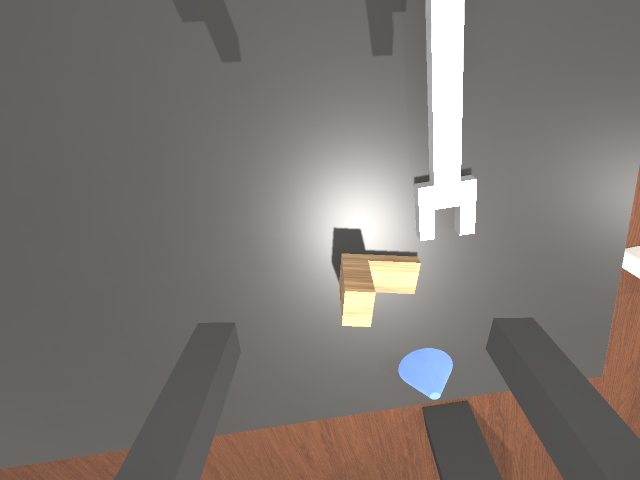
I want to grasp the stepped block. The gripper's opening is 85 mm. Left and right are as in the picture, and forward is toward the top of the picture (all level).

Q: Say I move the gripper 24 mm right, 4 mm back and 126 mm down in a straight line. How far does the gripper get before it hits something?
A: All the way
